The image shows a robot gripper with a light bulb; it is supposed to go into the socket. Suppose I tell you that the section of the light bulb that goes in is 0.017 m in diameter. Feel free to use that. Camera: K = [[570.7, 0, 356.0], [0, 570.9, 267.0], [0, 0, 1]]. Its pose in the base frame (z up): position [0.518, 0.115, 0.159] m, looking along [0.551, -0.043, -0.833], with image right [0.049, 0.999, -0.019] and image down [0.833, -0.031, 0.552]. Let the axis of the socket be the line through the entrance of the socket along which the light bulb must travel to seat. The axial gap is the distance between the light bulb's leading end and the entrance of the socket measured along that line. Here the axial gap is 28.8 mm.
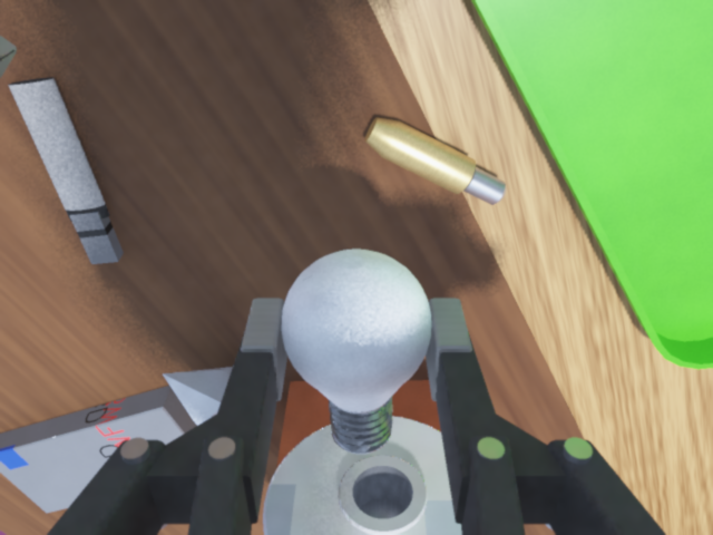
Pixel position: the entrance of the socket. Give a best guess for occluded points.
(382, 491)
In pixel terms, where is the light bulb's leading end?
(361, 430)
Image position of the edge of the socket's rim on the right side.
(413, 490)
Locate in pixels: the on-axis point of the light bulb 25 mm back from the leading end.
(358, 363)
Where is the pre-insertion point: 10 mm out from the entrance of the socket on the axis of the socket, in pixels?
(382, 470)
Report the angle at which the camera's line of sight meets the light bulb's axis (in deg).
39.7
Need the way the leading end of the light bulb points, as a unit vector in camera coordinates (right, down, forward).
[0.04, 0.82, 0.56]
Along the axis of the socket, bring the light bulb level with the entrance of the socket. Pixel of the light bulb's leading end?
(364, 495)
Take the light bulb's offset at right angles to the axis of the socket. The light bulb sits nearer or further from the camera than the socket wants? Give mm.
Nearer, 1.2 mm.
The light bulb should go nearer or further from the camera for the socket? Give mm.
Further, 1.2 mm.
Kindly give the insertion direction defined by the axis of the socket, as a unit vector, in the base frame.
[1.00, -0.02, 0.00]
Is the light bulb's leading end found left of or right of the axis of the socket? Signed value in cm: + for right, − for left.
-0.56
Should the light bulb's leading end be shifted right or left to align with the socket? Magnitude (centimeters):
0.56 cm right
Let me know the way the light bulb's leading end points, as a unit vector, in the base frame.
[1.00, -0.01, -0.02]
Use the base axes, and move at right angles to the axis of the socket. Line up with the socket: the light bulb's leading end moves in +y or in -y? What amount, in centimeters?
0.55 cm +y
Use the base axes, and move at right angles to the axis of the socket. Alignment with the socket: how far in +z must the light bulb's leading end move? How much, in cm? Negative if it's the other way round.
-0.13
